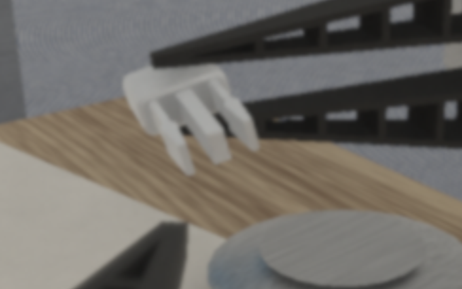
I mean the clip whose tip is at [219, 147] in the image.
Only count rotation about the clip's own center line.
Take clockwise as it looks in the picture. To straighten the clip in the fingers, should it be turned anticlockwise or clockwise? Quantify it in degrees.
14° clockwise
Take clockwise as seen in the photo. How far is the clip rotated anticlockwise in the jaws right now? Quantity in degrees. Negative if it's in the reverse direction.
14
